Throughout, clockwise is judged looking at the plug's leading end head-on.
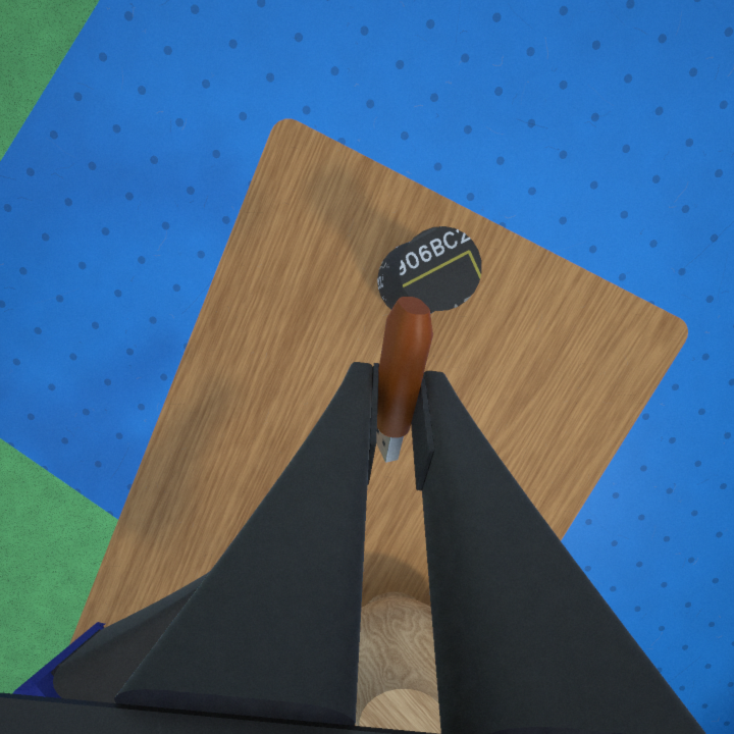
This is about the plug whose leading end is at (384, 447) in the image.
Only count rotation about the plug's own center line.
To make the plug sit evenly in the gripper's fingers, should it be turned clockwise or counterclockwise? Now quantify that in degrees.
counterclockwise, 22.6 degrees
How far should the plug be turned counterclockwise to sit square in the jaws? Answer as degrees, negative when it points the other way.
22.6
